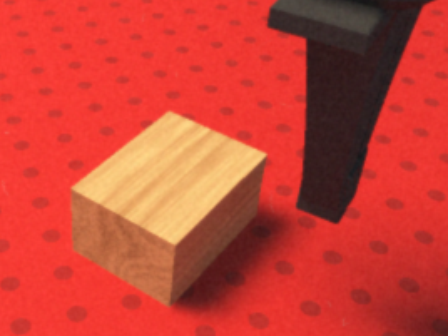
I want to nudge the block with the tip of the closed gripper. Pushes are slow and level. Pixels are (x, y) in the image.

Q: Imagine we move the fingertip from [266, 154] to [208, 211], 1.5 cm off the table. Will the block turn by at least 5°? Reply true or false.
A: true
